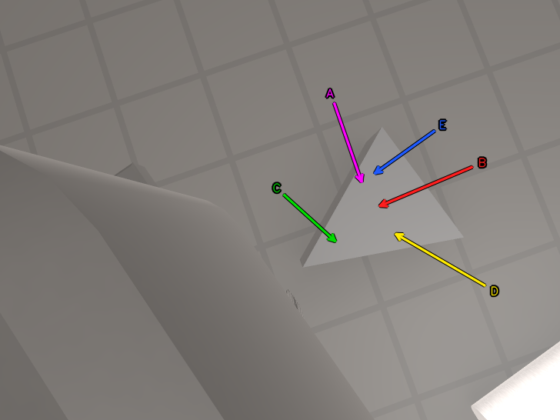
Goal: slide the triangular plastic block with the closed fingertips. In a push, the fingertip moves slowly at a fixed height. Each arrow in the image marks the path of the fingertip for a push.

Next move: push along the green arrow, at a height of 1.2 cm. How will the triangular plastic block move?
It slides, and turns counterclockwise by about 25° (seen from above).
